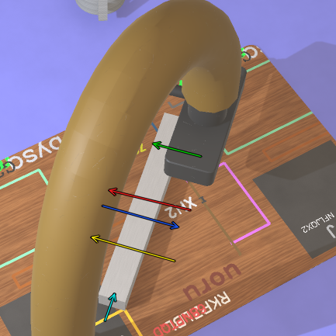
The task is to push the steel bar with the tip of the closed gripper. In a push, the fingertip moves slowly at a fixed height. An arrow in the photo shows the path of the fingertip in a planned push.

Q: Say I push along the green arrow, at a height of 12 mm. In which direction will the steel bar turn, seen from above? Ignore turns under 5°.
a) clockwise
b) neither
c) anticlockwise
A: c
